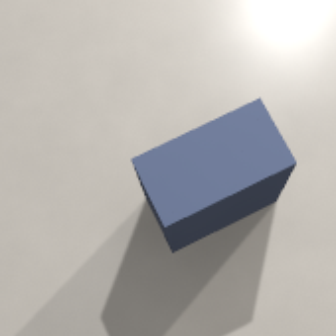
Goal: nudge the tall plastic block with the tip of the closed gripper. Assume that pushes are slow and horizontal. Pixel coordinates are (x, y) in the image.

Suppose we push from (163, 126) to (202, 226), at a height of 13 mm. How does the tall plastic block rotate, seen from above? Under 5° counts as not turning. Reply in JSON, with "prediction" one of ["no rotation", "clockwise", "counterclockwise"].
{"prediction": "counterclockwise"}
